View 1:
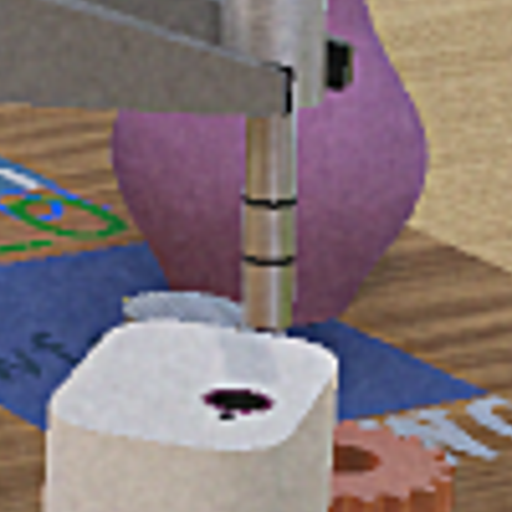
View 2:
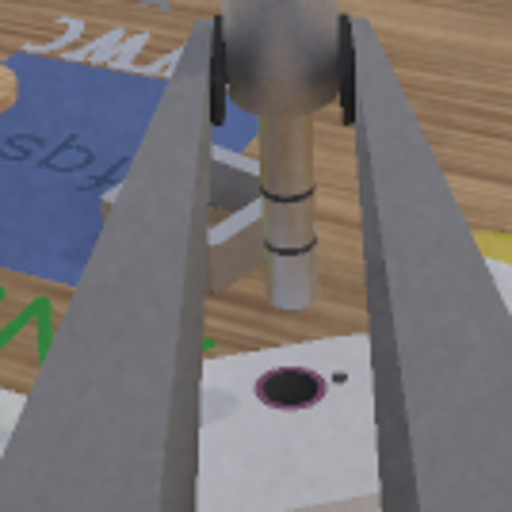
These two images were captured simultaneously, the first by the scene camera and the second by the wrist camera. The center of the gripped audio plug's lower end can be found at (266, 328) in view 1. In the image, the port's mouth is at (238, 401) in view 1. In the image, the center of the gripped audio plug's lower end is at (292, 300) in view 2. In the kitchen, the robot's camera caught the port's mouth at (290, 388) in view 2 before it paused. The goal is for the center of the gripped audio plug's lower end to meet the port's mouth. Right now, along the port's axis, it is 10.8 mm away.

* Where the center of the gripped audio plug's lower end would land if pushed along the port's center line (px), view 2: (293, 370)

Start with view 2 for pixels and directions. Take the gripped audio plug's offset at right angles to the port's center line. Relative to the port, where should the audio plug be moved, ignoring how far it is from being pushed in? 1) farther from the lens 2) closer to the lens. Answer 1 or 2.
2

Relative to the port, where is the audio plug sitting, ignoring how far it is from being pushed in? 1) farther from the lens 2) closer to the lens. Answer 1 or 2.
1
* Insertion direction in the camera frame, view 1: [-0.01, 0.97, 0.24]
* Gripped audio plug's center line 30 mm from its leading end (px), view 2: (283, 88)
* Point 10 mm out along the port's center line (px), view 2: (289, 322)
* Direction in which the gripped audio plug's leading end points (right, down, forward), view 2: [0.04, 0.87, 0.49]
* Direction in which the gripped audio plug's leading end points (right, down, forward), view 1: [0.02, 0.98, 0.18]
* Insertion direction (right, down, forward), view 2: [0.01, 0.90, 0.44]
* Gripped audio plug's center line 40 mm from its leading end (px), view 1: (273, 20)

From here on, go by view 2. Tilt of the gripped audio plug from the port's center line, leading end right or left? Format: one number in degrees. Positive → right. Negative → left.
+1.4
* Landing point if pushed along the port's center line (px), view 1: (262, 408)
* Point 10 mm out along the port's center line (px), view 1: (242, 327)

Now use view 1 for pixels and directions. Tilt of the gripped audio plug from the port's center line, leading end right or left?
Right

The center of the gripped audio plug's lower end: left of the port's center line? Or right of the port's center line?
Right

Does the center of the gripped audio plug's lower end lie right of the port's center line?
Yes
